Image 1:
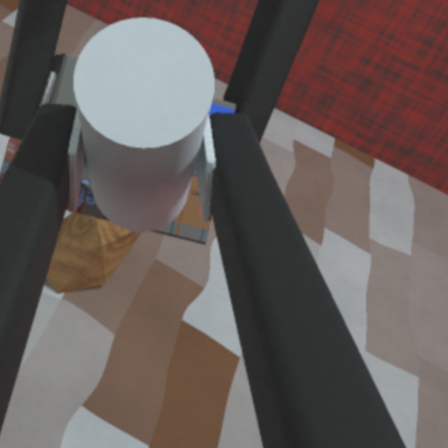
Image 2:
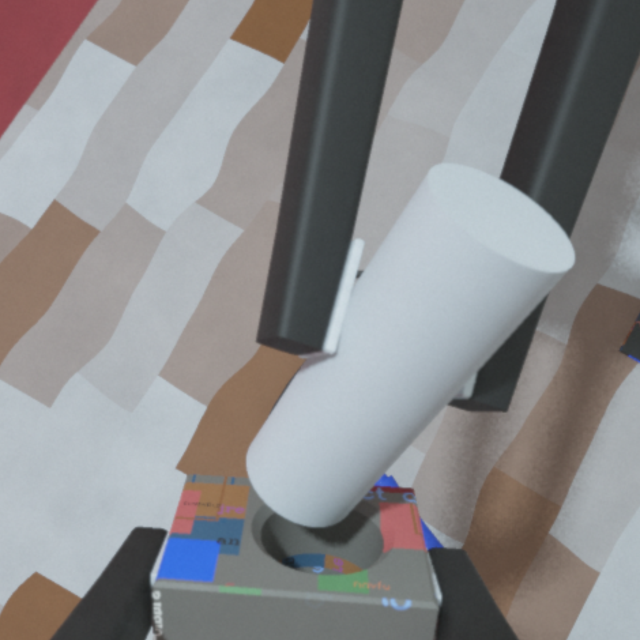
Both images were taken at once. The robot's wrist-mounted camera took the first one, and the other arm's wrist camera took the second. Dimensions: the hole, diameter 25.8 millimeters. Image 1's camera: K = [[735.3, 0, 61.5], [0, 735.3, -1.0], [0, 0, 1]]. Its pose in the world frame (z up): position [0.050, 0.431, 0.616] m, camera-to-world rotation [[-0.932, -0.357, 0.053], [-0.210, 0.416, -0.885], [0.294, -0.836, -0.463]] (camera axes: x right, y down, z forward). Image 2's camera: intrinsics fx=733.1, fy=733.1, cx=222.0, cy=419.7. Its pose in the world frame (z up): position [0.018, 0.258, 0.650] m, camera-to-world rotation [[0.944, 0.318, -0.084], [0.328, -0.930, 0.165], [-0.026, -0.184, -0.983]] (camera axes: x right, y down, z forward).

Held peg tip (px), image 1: (139,182)
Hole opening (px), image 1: (117,149)
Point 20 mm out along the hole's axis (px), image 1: (144,154)
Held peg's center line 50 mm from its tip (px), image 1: (142,114)
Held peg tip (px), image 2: (300,476)
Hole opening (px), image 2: (322,528)
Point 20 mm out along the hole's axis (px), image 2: (328,445)
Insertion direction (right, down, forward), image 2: [0.00, 0.88, 0.47]
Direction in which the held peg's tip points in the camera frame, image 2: [-0.36, 0.62, 0.69]
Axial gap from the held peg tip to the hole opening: 8.3 mm
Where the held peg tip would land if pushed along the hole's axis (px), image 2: (299,508)
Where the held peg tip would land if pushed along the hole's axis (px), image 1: (128,178)
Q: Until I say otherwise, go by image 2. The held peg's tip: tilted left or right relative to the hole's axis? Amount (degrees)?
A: Left, 24°
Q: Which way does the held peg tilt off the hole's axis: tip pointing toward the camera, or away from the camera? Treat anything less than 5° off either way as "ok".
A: Away
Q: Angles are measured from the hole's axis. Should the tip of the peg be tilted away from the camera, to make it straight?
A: No
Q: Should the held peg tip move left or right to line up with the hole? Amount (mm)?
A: Right, 5.2 mm
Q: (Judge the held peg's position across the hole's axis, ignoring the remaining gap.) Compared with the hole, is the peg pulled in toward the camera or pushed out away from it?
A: Pushed out
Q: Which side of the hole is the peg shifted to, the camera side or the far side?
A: The far side, 6.8 mm.
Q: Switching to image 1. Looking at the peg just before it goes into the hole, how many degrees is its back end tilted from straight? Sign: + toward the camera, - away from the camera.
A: +25°
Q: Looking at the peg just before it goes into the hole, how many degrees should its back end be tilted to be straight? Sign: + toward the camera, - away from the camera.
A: -25°
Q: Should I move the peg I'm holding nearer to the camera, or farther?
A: I should move it nearer.
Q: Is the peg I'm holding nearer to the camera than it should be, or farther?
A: It's farther than it should be.
